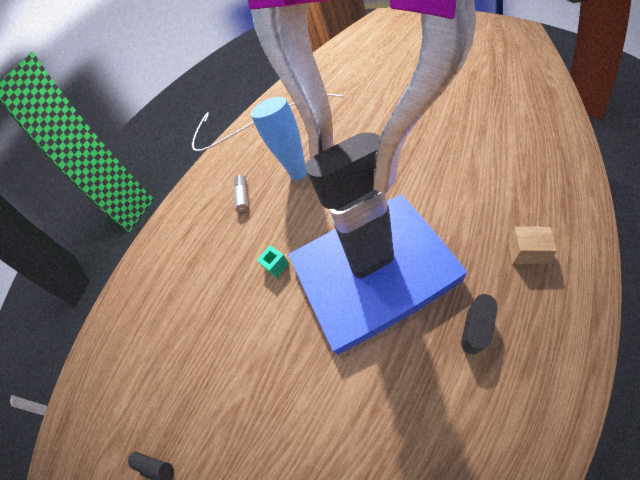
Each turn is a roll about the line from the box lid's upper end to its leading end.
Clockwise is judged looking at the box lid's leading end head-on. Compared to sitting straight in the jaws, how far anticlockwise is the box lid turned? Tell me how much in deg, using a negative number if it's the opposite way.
30

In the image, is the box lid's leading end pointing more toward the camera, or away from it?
away
